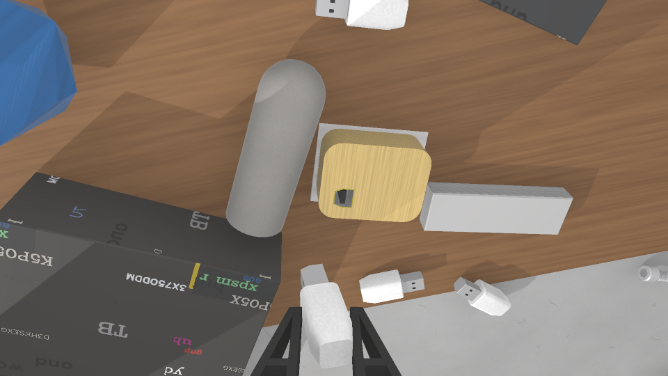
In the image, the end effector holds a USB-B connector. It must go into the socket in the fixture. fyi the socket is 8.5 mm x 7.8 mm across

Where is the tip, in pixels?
[311, 274]
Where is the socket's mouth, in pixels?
[343, 198]
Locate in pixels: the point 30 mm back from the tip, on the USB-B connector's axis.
[332, 343]
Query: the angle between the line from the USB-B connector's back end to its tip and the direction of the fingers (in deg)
14°
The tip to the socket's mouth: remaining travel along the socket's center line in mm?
55.0 mm
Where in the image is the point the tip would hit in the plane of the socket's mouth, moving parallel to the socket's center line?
[305, 197]
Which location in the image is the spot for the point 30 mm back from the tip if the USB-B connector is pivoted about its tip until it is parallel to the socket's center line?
[316, 341]
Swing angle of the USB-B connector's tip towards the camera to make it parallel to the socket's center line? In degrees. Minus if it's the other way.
-4
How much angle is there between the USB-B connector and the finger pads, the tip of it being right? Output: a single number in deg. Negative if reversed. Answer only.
-13
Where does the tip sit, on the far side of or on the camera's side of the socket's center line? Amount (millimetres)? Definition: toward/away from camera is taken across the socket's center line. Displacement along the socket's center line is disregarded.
camera's side, 3.4 mm
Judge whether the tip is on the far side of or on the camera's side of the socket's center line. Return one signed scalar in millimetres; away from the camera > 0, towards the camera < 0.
-3.4
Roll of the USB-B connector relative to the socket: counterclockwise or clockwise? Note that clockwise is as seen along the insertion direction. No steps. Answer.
counterclockwise
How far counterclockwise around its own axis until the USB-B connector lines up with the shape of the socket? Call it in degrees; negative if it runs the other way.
-6
